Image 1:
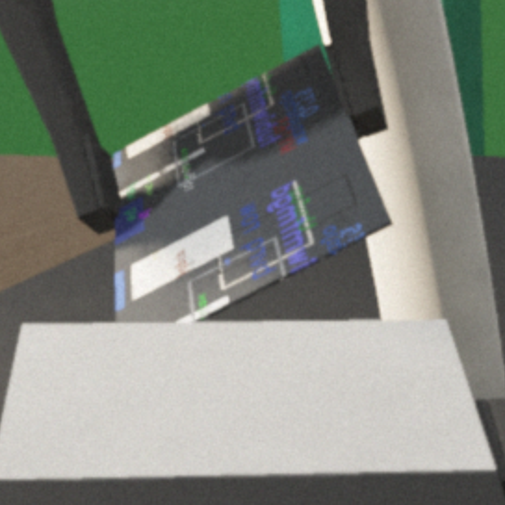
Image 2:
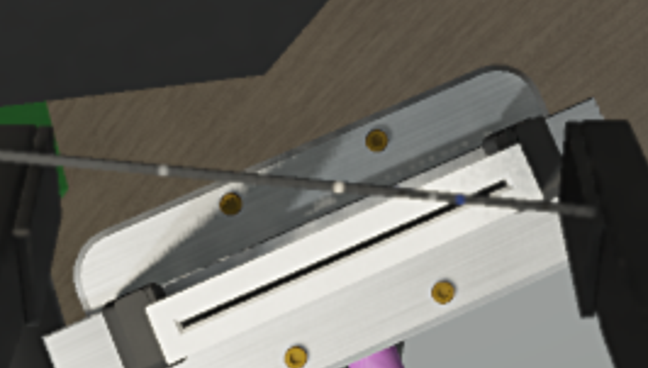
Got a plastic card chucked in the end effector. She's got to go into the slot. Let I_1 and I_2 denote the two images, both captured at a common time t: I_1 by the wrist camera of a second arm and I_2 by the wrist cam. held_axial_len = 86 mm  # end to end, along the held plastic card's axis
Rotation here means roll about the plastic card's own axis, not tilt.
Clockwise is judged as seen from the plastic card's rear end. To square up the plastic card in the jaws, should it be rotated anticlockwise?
yes
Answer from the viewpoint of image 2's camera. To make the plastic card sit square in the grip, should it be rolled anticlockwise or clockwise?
anticlockwise
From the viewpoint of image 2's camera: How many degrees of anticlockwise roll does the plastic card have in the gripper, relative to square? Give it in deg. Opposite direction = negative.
-6
